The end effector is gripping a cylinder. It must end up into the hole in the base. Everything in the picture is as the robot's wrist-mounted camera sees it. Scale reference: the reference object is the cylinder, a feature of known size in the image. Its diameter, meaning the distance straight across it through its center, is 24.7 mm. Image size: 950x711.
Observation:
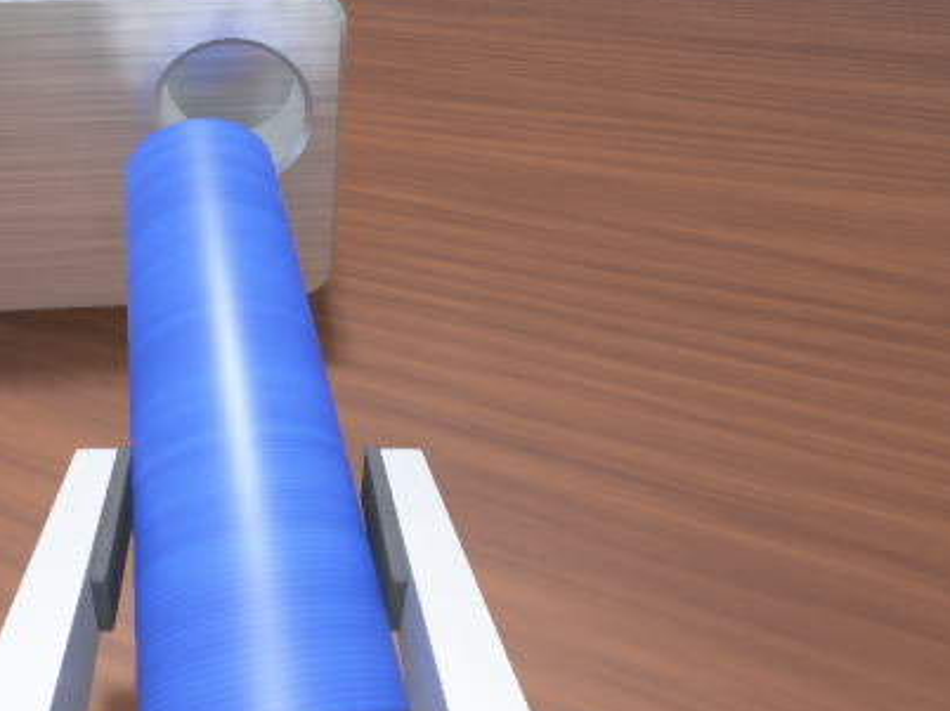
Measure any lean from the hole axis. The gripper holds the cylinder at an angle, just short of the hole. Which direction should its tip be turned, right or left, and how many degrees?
Right, 6 degrees
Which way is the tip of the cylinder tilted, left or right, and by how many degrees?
Left, 6 degrees
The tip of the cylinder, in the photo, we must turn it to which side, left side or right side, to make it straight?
right
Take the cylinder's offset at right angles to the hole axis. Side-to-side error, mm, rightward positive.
-6 mm
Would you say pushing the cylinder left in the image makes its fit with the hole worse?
Yes
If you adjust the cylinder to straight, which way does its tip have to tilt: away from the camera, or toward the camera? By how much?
Away from the camera, 14 degrees
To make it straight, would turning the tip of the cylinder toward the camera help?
No
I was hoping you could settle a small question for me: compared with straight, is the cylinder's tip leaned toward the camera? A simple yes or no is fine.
Yes
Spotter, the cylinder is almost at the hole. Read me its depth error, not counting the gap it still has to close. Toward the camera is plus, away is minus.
-4 mm
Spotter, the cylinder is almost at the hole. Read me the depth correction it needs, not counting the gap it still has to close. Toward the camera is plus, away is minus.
+4 mm
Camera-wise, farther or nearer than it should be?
Farther
